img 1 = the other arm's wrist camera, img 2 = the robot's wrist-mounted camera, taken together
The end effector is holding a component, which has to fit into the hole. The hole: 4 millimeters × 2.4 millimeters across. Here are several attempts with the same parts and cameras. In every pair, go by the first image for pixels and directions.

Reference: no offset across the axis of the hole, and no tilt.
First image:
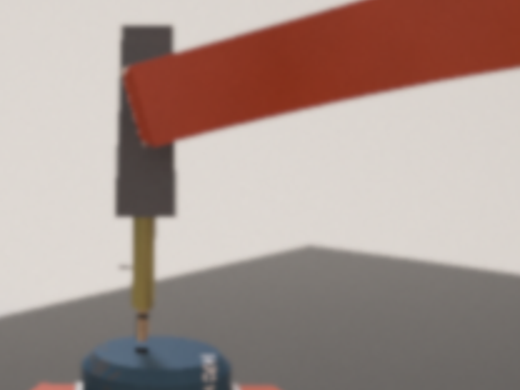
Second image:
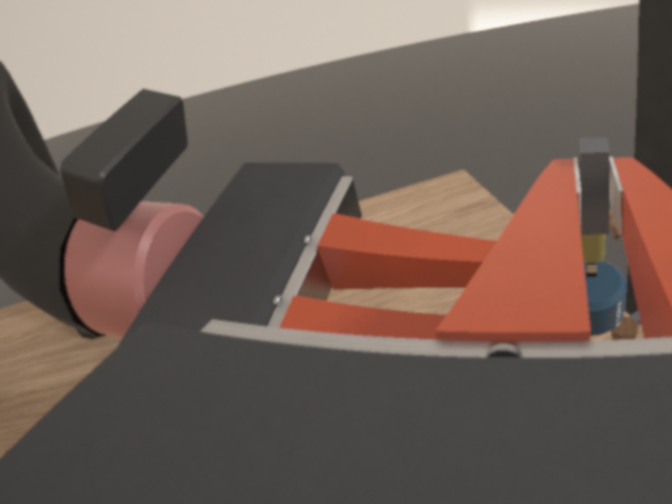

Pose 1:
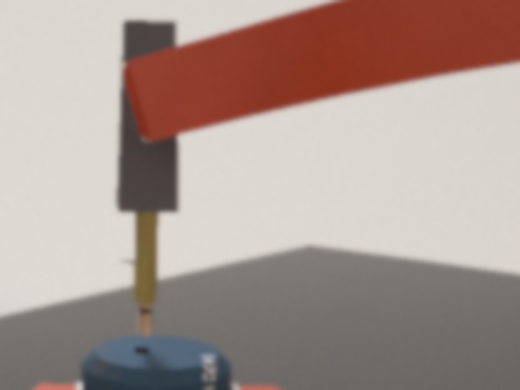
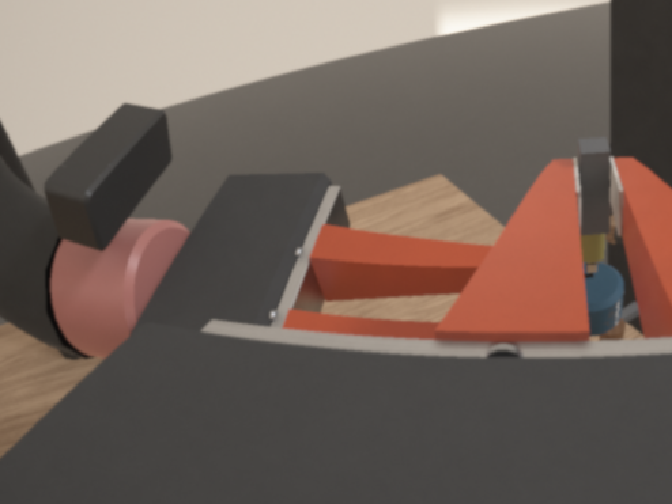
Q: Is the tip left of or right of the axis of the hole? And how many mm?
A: Right, 0.4 mm
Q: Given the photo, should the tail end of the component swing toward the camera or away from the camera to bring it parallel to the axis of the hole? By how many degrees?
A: 0.0 deg
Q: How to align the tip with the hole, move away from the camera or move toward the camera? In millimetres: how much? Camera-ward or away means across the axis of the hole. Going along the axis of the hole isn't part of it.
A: Toward, 1.0 mm
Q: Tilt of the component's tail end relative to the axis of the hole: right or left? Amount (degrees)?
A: 0.0 deg
